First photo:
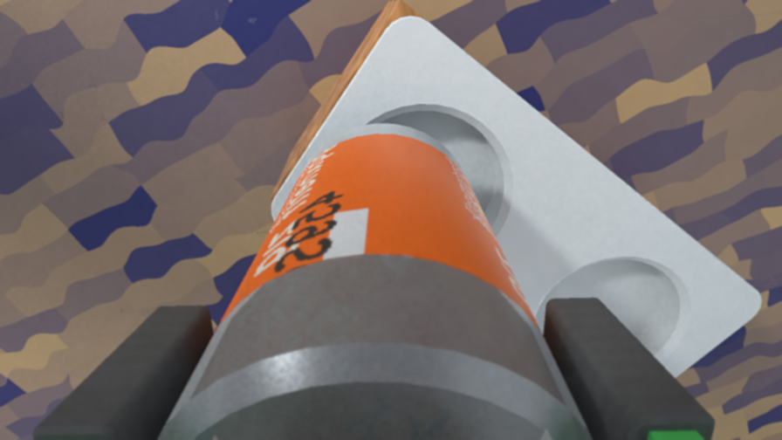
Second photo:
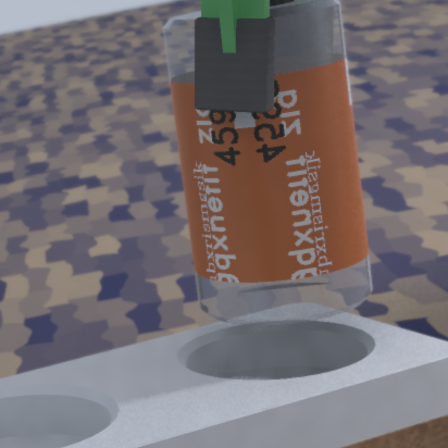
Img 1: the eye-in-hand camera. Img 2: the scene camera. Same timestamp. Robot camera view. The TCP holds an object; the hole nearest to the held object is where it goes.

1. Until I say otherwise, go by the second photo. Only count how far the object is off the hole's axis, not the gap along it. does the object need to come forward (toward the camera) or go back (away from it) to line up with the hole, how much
forward, 9.9 mm

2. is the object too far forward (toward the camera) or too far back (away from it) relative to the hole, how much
too far back, 9.9 mm

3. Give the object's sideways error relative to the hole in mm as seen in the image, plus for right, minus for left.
+3.9 mm
